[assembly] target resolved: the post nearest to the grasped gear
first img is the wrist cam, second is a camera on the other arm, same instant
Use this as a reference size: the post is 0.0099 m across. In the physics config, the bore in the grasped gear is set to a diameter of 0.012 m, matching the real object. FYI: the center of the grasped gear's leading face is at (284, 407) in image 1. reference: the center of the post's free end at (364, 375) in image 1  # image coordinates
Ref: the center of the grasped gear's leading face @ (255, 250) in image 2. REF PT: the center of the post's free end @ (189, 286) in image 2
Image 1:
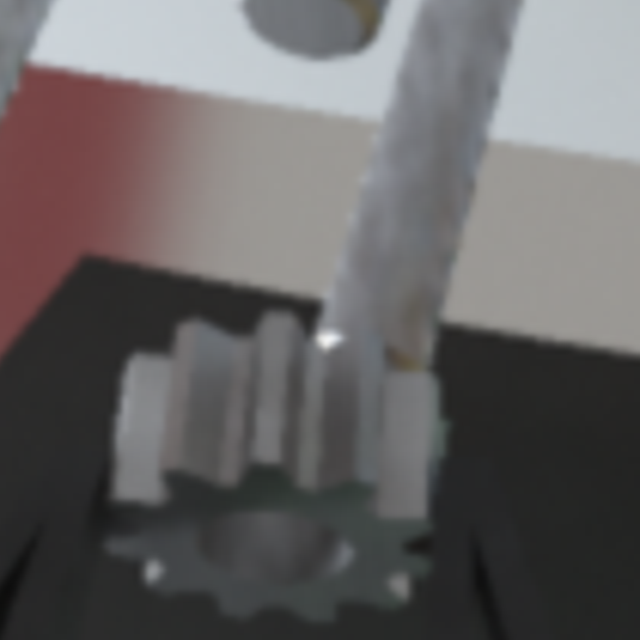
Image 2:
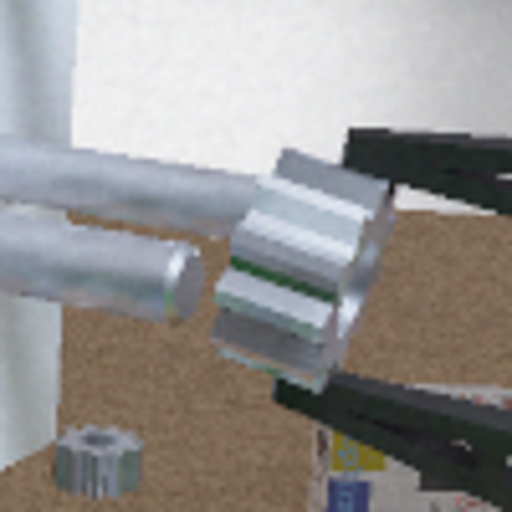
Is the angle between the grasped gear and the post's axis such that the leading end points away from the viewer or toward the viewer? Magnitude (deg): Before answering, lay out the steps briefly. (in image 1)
If it were straight, the grasped gear would be seen about 66° from end-on
It's seen about 58° from end-on
Its rear end leans 66 - 58 = 8° toward the viewer, so its leading end points away from the viewer
Answer: 8 degrees away
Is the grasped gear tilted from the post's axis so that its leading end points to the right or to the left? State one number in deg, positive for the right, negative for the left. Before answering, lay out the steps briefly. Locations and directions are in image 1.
Leading end at (284, 407)
10 mm back along its center line: (275, 514)
If it were straight, that would be at (251, 517)
The difference has a component of 22.5 px to the right
At about 12.84 px/mm, that's 22.5 / 12.84 = 1.8 mm
Its rear end leans asin(1.8 / 10) = 10° that way, so its leading end points to the left
Answer: -10
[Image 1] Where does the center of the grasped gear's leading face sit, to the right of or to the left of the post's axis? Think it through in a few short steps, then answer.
Leading end at (284, 407), post at (364, 375)
Gap along the axis ≈ 6.4 mm
Pushed straight on, it lands at (305, 340)
Its miss has a component of 67.2 px to the left
Scale that way ≈ 11.97 px/mm
Offset = 67.2 / 11.97 = 5.6 mm
Answer: Left
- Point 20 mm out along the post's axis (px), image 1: (303, 590)
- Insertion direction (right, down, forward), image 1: [0.20, -0.74, 0.64]
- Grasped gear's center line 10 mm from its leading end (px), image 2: (333, 278)
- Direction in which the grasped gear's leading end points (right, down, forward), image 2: [-0.93, -0.34, 0.16]
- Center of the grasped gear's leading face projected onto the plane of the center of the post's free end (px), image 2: (207, 241)
